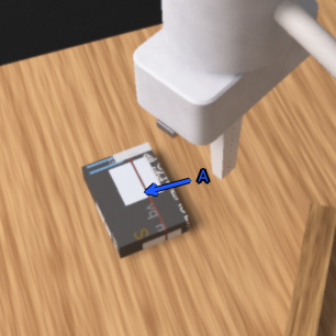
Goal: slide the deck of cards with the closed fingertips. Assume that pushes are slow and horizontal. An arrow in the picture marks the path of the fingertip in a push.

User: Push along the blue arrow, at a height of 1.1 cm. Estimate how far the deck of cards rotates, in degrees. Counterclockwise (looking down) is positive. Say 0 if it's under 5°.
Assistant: 0
